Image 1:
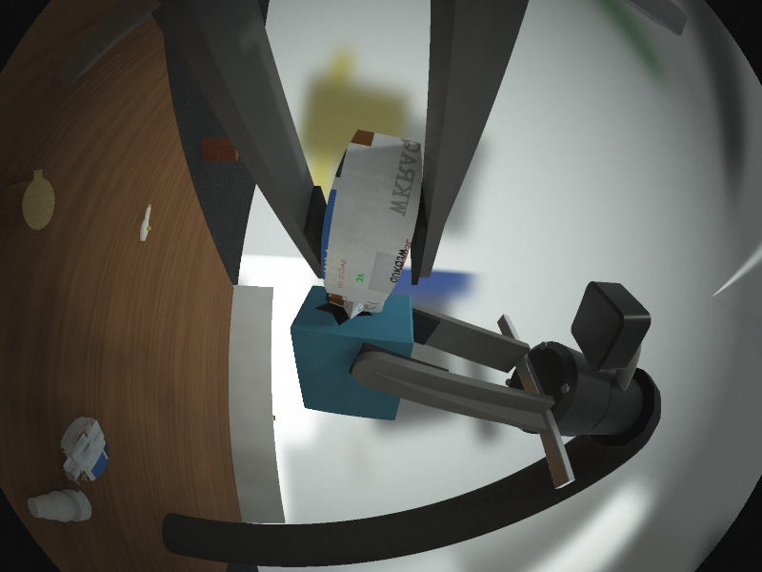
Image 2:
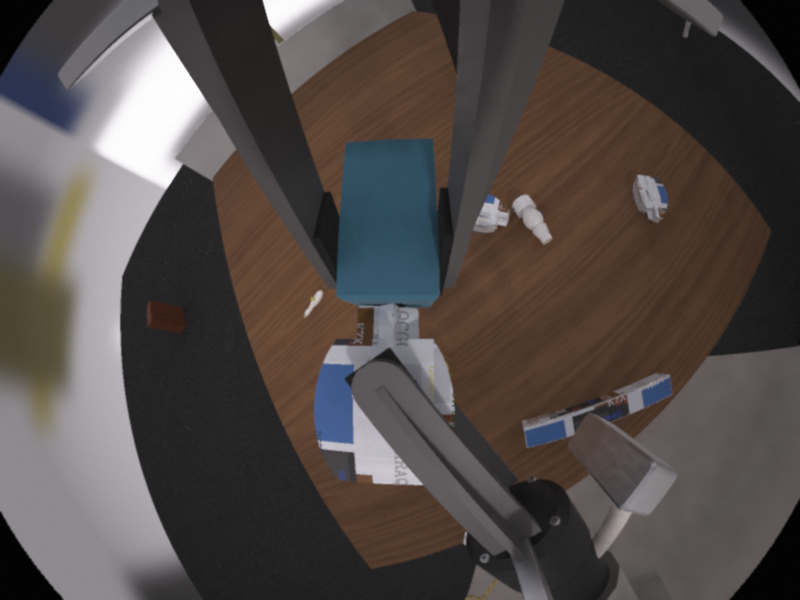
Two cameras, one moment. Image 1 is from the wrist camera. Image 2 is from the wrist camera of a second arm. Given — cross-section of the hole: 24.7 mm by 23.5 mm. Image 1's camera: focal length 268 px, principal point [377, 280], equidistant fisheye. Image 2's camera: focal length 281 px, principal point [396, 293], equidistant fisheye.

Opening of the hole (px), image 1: [344, 306]
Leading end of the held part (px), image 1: [354, 302]
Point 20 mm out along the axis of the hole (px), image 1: [345, 263]
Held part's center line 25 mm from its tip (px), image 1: [365, 248]
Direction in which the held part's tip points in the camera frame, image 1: [-0.21, 0.84, 0.50]
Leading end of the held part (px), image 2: [386, 309]
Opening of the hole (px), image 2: [392, 305]
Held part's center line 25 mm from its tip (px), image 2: [386, 373]
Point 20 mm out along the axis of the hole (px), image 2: [391, 354]
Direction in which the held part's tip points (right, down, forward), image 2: [0.00, -0.97, 0.23]
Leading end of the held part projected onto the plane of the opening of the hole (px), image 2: [386, 304]
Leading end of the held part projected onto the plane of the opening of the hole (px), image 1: [354, 305]
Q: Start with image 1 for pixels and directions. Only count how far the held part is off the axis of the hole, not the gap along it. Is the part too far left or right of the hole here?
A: right
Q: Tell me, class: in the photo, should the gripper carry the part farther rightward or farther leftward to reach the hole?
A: It should carry it farther leftward.
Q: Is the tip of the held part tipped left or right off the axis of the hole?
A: Left
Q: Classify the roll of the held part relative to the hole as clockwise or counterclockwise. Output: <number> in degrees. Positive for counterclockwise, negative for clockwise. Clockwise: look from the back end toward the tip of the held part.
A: +1
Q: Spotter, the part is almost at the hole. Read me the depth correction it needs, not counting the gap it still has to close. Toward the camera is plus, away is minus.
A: +1 mm
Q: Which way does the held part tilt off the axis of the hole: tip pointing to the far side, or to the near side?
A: Far side
